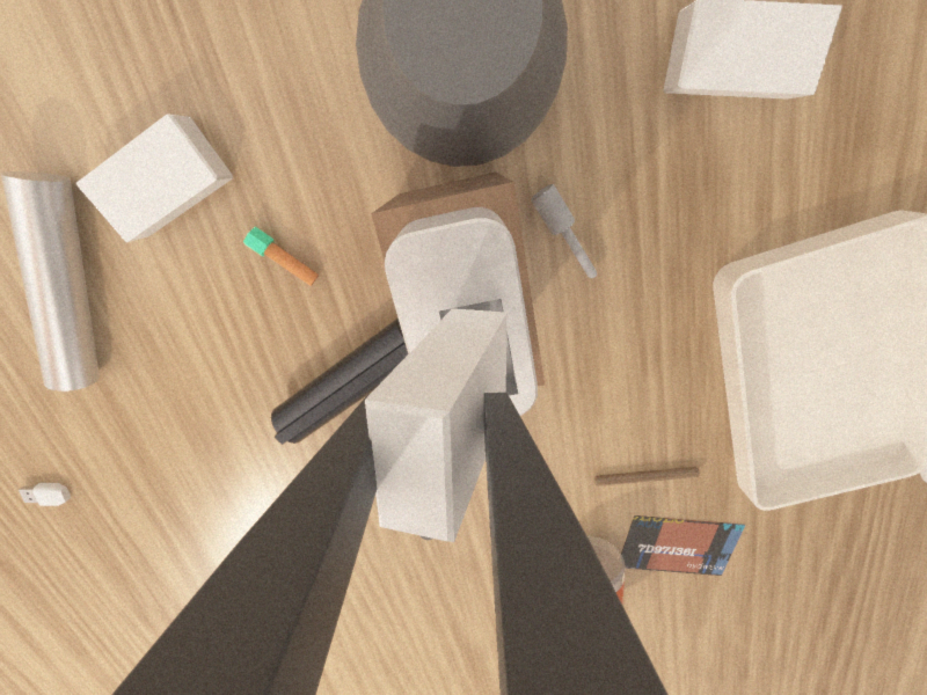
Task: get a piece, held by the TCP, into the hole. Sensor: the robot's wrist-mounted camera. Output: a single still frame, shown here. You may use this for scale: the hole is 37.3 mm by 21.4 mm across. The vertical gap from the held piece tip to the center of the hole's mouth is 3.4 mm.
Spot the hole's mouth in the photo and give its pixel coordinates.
[480, 354]

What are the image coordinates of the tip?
[480, 356]

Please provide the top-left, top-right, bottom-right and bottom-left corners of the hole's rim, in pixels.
[438, 311], [501, 298], [518, 393], [461, 404]

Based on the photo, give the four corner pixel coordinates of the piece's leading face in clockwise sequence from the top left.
[456, 311], [504, 314], [502, 400], [458, 395]

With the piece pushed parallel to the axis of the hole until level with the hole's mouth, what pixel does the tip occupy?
[479, 352]

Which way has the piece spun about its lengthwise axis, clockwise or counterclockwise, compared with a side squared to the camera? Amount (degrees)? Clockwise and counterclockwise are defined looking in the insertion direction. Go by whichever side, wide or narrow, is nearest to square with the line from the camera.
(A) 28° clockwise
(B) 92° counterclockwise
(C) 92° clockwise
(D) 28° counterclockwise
D

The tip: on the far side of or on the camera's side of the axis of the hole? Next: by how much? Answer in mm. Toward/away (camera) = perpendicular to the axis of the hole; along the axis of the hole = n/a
Camera's side, 1 mm

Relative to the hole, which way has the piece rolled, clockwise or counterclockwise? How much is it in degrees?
Clockwise, 10°

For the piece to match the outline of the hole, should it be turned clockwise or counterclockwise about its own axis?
Counterclockwise

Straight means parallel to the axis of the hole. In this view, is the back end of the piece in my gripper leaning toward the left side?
Yes

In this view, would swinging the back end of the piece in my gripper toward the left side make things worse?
Yes

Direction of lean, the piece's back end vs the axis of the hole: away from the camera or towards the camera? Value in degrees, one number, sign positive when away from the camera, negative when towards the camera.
-2
